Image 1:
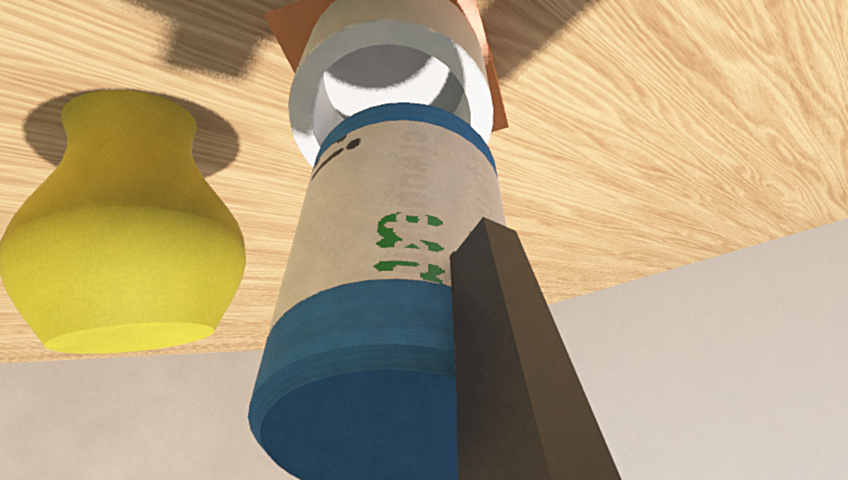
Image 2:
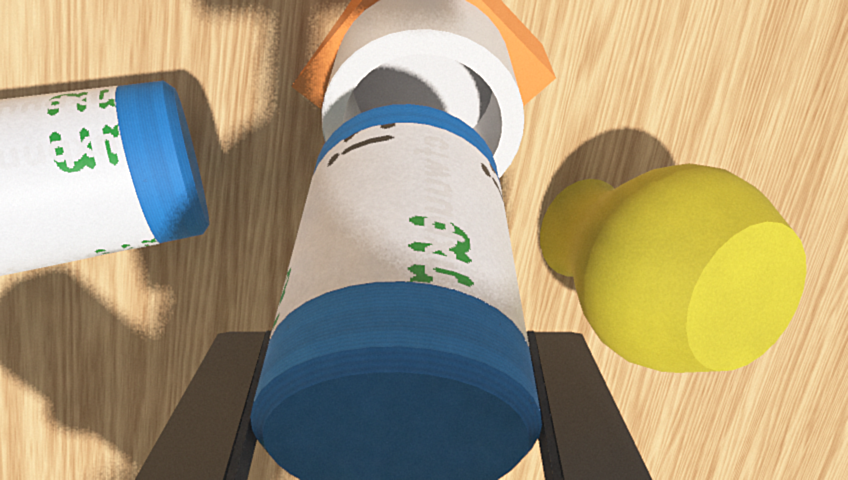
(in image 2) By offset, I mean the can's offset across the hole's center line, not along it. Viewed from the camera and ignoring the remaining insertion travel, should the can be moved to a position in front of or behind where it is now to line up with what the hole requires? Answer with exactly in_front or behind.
behind
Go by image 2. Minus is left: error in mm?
-3.5 mm
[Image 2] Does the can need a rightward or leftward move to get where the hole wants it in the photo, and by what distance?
Rightward, 3.5 mm
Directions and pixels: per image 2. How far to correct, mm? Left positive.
-3.5 mm
